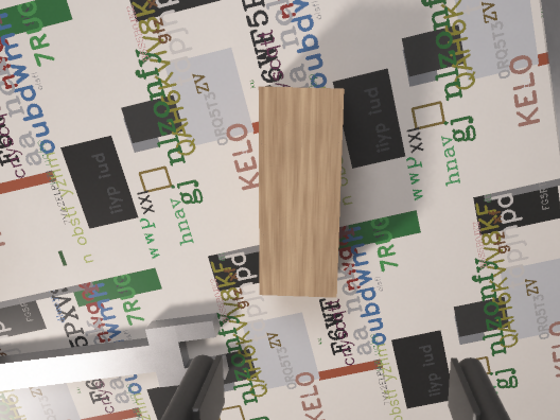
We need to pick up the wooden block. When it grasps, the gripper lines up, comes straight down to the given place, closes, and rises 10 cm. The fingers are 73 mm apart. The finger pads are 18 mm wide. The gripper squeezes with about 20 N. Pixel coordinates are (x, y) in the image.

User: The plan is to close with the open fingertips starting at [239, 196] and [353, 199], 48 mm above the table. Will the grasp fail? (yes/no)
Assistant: yes
